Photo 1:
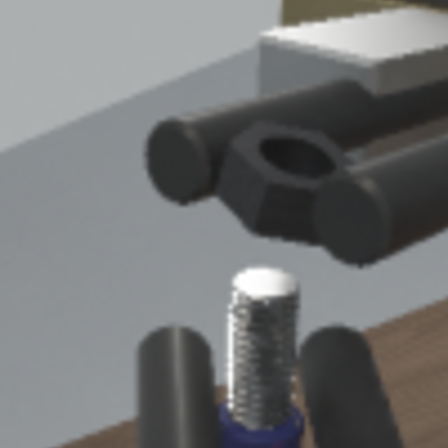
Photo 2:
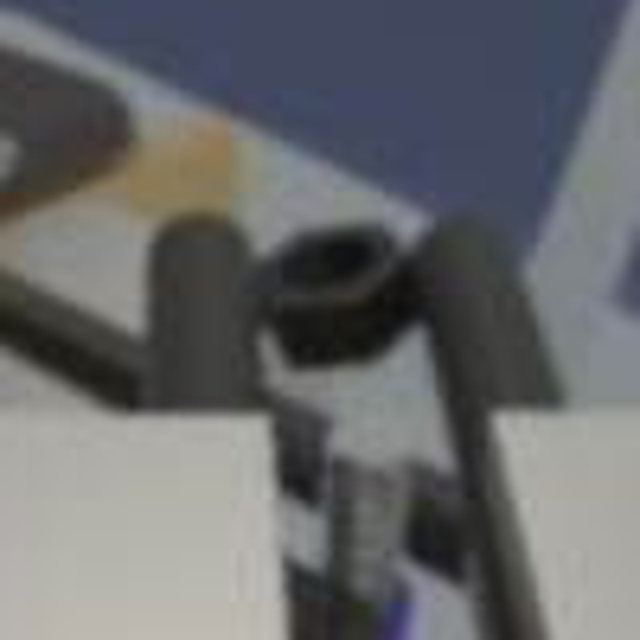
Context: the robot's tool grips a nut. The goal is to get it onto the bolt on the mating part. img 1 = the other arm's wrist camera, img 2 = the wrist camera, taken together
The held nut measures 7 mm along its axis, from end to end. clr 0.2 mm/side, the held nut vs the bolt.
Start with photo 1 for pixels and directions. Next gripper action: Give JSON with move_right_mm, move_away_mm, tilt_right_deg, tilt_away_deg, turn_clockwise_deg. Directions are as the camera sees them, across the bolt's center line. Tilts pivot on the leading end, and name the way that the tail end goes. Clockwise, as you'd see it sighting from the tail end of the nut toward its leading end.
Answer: {"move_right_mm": -1.0, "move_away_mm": 3.3, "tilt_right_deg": -12, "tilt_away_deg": 10, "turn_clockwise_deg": 0}
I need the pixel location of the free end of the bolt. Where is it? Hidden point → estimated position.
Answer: [267, 282]
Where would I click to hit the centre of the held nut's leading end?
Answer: [280, 209]
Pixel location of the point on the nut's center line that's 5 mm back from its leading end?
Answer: [292, 170]
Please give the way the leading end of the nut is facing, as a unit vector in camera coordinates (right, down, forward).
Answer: [-0.19, 0.77, 0.61]
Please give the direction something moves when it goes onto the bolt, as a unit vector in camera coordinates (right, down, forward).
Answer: [0.00, 0.89, 0.45]
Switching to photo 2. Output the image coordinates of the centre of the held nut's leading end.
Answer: [345, 328]
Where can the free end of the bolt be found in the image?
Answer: [371, 438]
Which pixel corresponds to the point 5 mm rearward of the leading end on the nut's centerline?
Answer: [333, 280]
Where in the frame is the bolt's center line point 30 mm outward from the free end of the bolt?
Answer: [396, 132]
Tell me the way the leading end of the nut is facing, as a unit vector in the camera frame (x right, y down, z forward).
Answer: [0.28, 0.86, 0.43]
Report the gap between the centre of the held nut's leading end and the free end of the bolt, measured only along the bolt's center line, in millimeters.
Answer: 10.4 mm
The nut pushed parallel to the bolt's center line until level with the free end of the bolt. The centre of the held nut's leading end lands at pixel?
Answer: [338, 426]
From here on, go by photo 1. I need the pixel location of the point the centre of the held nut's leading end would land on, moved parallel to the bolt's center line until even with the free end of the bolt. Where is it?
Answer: [275, 295]
